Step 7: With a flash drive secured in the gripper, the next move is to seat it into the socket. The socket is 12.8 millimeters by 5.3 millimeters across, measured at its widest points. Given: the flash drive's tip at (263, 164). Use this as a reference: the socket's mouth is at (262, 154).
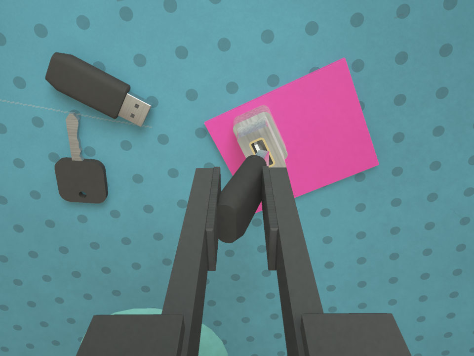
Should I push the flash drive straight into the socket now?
Not yet. Tilt the flash drive's back end 17.0° right and 4.4° farther from the camera, pivoting on its leading end. Turn it 24.7° counterclockwise, as seen from its back end. Move the flash drive 0.9 mm farther from the camera. Then push it straight in.
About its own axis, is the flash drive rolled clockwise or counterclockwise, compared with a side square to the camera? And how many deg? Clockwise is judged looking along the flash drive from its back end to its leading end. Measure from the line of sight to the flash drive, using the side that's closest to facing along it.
Counterclockwise, 27.6°
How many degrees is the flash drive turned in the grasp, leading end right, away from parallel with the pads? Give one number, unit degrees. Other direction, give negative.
17.5
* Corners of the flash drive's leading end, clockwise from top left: (258, 149), (269, 150), (268, 178), (257, 176)
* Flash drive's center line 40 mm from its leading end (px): (232, 214)
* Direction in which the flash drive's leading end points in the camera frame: [0.30, -0.43, 0.85]
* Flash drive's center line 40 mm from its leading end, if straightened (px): (271, 220)
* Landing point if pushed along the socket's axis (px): (261, 152)
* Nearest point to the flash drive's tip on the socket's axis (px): (263, 165)
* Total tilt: 17.6°
